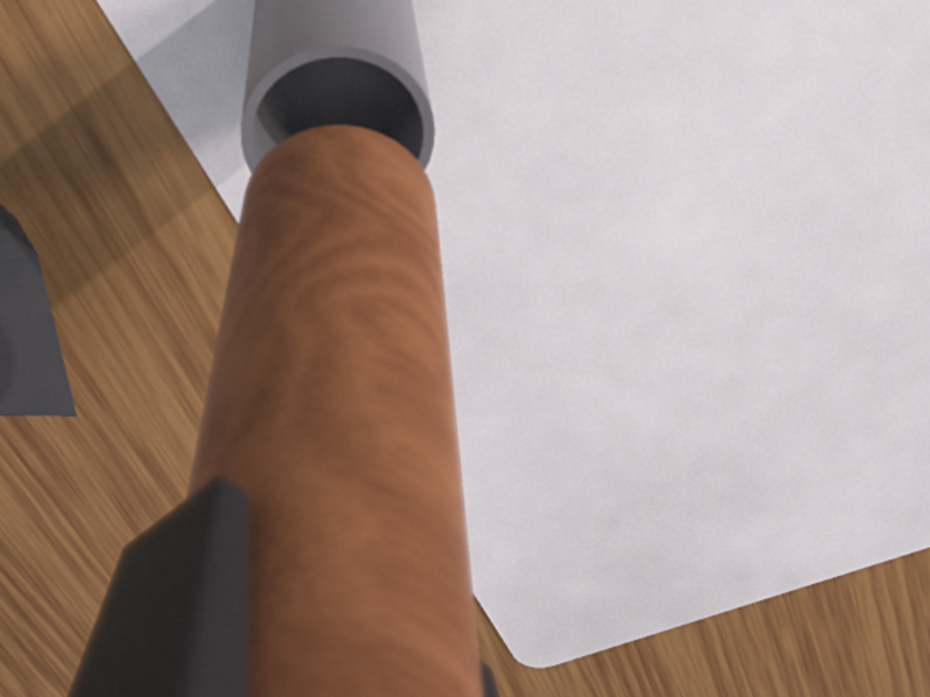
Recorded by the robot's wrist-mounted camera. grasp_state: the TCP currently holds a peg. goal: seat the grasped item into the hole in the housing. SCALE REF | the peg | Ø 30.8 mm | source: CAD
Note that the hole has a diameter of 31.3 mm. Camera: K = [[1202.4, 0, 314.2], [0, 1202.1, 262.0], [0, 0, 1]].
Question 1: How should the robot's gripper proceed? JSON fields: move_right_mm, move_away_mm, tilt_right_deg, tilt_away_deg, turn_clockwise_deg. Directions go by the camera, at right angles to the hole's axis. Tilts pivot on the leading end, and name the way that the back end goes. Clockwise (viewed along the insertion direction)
{"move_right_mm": 0.1, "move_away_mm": 2.2, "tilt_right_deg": 2, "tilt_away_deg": 2, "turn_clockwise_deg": 0}
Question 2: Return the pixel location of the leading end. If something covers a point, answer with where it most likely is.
(339, 207)
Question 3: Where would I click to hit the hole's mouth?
(337, 137)
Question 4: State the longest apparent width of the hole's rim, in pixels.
171 px
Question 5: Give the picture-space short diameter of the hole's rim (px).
152 px
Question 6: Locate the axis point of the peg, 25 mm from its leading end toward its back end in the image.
(335, 291)
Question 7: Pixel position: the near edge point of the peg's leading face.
(337, 131)
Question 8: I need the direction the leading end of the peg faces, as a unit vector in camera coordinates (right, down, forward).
[0.04, -0.52, 0.85]
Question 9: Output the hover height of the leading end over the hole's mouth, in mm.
28.8 mm
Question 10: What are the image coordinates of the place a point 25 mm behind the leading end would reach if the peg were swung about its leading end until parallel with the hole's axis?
(342, 295)
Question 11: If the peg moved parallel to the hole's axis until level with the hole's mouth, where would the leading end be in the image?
(336, 126)
